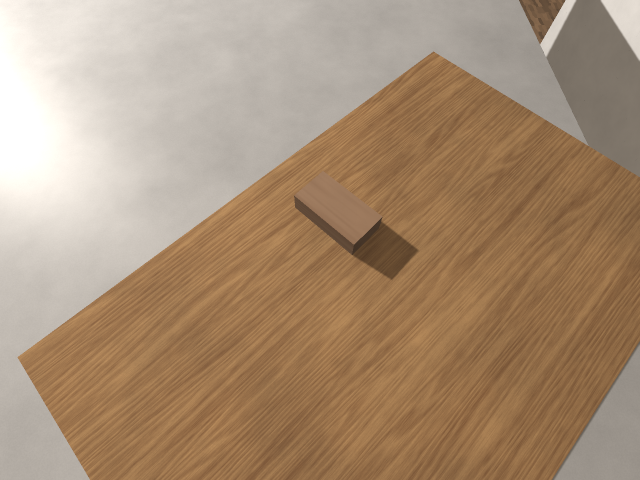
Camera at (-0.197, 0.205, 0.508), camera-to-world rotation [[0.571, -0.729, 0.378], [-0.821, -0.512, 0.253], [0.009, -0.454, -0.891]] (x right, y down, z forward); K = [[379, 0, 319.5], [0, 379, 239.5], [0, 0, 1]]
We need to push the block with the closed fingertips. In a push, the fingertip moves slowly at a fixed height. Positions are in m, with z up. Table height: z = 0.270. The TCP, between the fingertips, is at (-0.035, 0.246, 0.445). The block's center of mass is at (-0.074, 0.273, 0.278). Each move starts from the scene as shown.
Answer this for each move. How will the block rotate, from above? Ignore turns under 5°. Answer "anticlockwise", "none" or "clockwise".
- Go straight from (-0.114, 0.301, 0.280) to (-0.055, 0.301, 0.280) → clockwise
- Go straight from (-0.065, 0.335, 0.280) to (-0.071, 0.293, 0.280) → none
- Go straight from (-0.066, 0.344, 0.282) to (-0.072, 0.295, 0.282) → none
